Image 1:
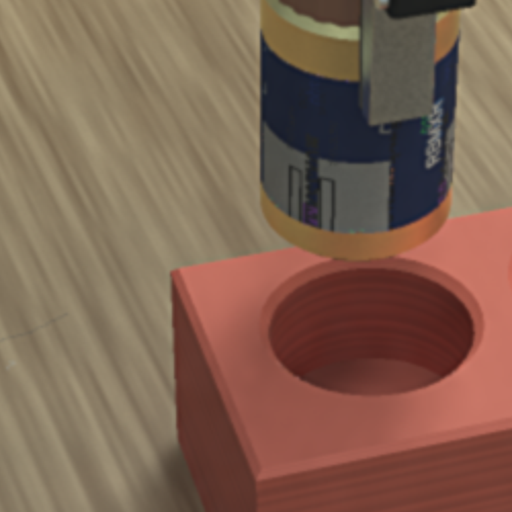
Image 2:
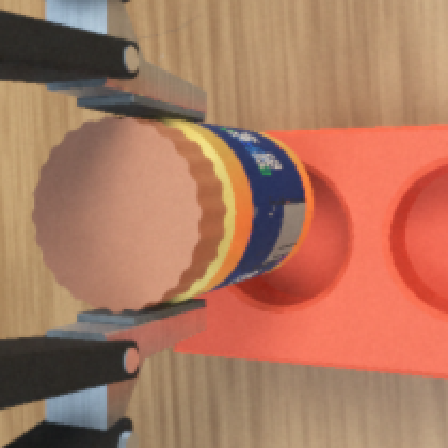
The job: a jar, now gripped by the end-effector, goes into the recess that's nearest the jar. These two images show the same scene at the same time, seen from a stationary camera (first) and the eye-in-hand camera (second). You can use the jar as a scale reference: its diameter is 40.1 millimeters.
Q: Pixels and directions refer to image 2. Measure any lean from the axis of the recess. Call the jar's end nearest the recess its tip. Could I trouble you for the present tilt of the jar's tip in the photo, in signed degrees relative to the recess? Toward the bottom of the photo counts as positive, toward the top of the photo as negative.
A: -2°
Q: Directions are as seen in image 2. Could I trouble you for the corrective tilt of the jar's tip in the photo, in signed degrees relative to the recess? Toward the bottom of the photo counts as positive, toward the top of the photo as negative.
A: +2°
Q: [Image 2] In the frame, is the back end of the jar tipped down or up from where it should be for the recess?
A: down
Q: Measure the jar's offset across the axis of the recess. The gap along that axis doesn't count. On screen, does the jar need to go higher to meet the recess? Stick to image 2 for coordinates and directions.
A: No
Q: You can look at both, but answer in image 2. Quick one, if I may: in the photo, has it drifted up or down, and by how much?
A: Up, 10 mm
